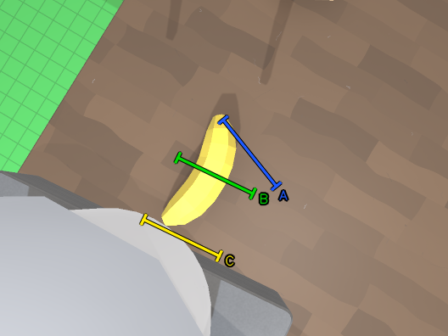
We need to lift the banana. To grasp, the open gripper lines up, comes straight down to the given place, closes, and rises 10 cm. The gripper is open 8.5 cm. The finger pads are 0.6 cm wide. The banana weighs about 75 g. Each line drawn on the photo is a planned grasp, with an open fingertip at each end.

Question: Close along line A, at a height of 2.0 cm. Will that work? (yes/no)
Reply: no
